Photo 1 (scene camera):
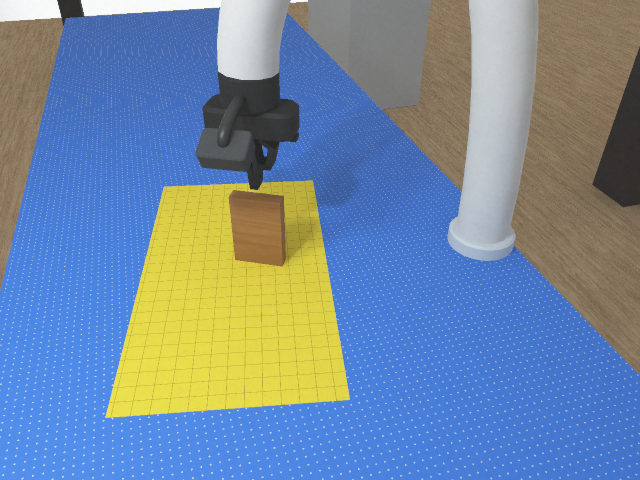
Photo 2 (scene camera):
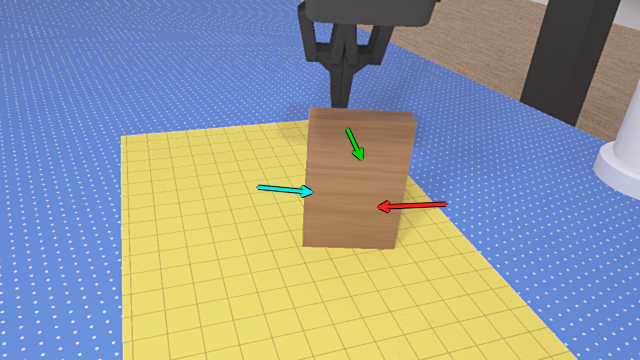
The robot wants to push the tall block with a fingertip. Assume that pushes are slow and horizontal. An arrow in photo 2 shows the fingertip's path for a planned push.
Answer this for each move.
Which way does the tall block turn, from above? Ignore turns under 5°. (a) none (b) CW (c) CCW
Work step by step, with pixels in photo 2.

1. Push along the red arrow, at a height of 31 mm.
Center of mass: (354, 182)
Path: (445, 204) to (380, 207)
Looking along the push, its line passes 3 mm left of the center of mass.
That leaves almost no lever to turn it.
Answer: a
